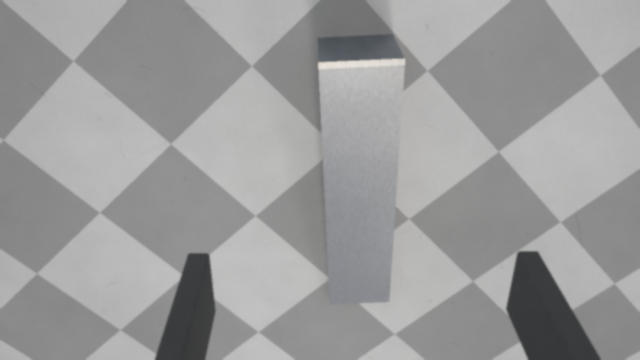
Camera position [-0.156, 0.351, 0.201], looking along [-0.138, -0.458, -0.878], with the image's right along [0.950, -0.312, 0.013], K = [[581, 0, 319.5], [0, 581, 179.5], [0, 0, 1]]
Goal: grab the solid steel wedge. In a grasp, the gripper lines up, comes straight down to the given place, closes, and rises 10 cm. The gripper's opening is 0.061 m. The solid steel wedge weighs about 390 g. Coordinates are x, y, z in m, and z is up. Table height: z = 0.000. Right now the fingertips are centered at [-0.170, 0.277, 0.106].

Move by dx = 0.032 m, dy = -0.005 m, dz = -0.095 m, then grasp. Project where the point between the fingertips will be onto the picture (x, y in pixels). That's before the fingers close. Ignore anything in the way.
[433, 95]

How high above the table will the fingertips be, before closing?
0.011 m

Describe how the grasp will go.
A finger hits the solid steel wedge on the way in.
